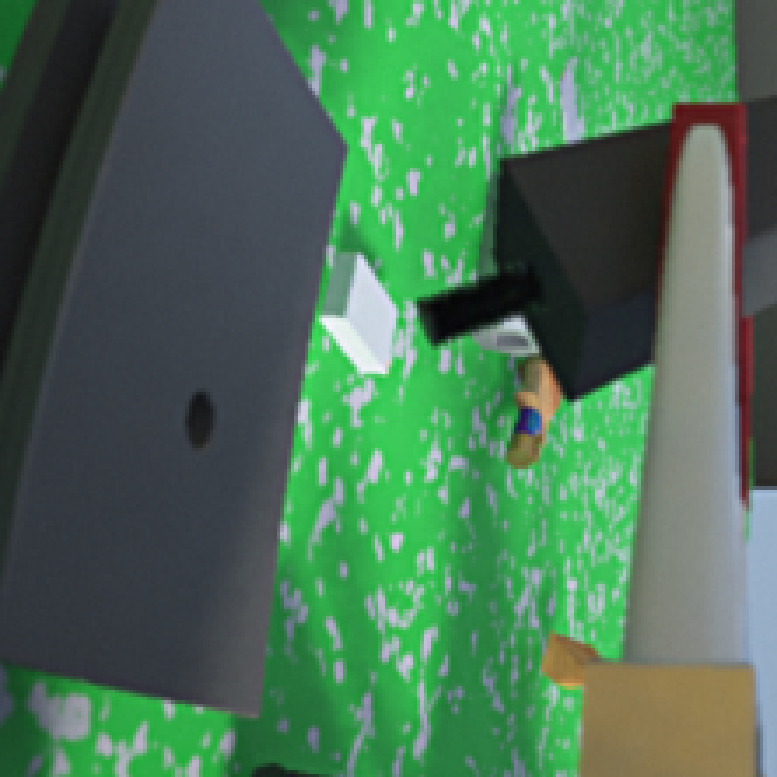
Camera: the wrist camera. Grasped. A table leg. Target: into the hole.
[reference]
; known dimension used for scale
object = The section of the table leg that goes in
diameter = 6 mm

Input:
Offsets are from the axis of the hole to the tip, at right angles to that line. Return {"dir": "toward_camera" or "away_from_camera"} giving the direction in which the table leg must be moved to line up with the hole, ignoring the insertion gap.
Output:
{"dir": "away_from_camera"}
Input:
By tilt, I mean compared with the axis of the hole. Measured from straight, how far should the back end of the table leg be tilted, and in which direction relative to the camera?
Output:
29°, toward the camera
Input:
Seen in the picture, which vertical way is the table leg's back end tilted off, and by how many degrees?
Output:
Up, 22°
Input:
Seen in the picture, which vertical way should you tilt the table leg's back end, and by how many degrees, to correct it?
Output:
Down, 22°
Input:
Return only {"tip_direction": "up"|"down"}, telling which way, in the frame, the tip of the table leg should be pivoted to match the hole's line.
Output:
{"tip_direction": "up"}
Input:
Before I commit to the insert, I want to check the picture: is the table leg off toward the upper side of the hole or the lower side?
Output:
It's off toward the upper side in the picture.
